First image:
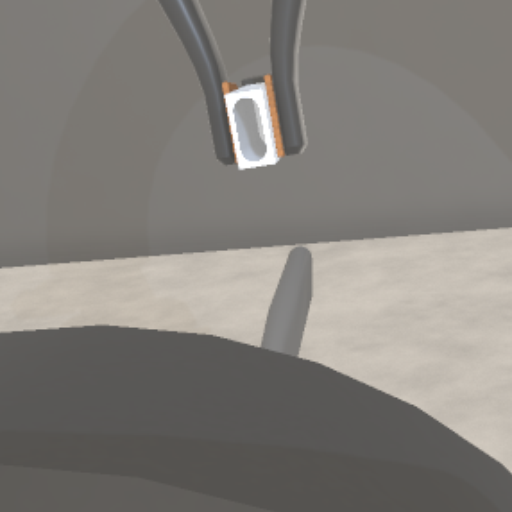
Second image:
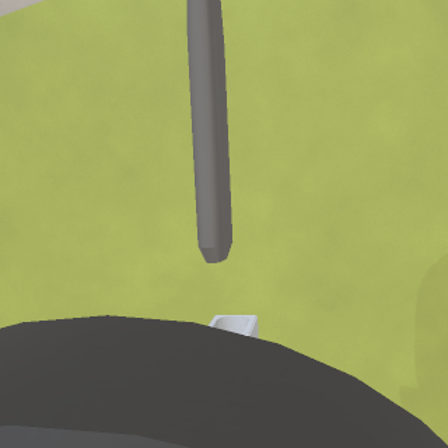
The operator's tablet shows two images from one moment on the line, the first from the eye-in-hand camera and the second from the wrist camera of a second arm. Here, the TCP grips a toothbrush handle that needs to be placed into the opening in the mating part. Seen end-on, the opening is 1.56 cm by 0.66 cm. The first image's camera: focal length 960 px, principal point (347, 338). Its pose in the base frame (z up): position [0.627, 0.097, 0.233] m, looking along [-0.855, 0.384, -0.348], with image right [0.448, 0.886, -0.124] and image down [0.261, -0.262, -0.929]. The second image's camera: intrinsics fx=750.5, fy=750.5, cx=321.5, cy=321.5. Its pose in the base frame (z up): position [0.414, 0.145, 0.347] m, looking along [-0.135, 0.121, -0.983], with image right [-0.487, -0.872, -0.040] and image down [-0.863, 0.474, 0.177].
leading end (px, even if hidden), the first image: (301, 271)
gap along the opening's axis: 8 mm
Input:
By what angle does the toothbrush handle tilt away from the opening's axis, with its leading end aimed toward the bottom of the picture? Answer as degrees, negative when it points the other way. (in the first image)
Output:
0
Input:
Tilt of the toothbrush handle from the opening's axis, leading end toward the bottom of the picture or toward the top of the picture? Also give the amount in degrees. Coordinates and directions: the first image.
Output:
0 deg
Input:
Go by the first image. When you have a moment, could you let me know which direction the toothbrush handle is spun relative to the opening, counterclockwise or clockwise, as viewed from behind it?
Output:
Clockwise
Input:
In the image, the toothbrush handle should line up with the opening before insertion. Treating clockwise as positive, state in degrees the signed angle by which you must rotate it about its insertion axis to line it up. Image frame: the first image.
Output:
-9°
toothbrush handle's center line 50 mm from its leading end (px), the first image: (282, 335)
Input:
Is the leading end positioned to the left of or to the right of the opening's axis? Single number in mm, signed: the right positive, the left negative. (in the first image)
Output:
13
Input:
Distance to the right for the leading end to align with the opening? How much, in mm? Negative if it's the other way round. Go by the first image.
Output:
-13
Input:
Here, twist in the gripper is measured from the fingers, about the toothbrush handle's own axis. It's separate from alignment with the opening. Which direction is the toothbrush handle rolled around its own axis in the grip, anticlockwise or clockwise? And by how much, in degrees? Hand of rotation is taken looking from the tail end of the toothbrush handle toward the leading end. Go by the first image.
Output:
0 deg
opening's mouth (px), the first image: (250, 129)
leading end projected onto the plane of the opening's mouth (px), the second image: (217, 292)
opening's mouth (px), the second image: (230, 324)
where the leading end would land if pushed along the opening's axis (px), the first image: (304, 263)
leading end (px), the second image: (216, 260)
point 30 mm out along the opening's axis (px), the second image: (226, 170)
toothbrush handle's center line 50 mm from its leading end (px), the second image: (206, 42)
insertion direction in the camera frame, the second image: [0.00, 0.98, 0.22]
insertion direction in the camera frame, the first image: [0.05, -0.32, 0.95]
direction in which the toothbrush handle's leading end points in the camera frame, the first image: [0.03, -0.32, 0.95]
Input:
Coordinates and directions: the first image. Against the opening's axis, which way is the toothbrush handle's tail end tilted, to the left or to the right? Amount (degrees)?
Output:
right, 1 deg
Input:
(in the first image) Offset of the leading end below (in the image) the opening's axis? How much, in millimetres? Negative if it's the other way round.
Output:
33
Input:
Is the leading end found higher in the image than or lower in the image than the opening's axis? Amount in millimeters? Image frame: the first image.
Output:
lower, 33 mm
